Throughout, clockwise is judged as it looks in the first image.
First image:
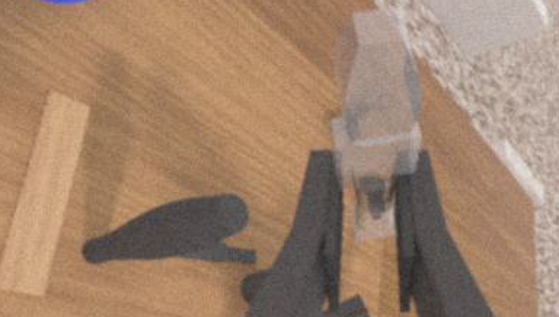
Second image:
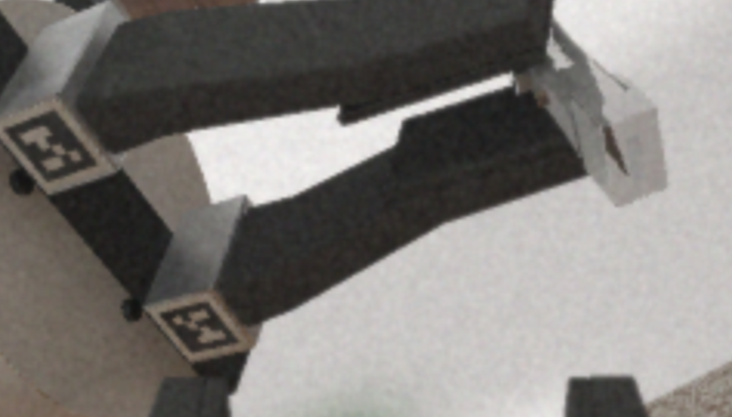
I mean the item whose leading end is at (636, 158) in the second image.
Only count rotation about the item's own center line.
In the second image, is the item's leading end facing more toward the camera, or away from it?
Toward
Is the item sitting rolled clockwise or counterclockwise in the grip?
Counterclockwise
